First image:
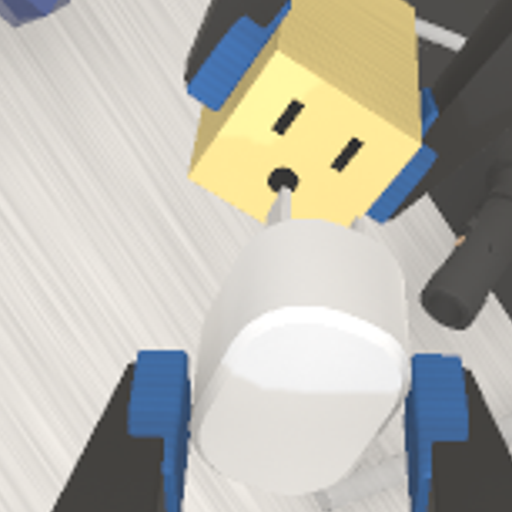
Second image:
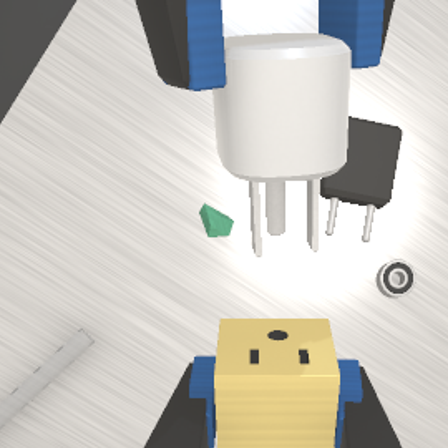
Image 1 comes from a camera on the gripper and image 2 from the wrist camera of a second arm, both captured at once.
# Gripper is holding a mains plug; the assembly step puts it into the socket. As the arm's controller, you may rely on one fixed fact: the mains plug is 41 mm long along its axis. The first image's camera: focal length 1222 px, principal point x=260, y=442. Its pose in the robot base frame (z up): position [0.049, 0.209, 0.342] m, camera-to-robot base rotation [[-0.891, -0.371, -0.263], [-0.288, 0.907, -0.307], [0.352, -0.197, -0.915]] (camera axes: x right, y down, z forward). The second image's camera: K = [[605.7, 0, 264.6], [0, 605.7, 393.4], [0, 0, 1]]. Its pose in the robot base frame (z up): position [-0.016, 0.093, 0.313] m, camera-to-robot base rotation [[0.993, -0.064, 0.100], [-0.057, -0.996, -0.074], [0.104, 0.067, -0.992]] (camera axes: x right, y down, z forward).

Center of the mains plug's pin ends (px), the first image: x=300, y=241
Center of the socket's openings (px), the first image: x=301, y=157
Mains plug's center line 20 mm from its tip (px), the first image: x=299, y=319
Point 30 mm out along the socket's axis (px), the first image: x=293, y=253
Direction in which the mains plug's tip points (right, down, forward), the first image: [0.03, -0.69, 0.72]
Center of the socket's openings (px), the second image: x=278, y=346
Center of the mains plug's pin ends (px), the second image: x=280, y=241
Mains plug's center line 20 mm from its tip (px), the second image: x=278, y=151
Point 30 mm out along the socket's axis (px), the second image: x=280, y=235
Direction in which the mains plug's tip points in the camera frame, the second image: [0.03, 0.82, 0.57]
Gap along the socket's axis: 29 mm
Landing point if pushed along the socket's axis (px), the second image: x=278, y=350
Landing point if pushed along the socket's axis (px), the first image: x=307, y=149
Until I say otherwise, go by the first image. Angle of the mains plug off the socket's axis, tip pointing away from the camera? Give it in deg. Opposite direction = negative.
-1
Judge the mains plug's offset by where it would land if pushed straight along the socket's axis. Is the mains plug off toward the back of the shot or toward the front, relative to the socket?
Toward the front
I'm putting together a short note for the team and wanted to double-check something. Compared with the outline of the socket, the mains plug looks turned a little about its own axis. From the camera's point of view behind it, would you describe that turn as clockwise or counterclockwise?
Counterclockwise
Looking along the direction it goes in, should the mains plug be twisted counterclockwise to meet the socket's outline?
No.
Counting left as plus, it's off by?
-1 mm
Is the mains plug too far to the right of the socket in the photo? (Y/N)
Y
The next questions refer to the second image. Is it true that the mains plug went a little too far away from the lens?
No
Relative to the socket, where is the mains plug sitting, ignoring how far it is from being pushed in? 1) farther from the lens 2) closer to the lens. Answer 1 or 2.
2
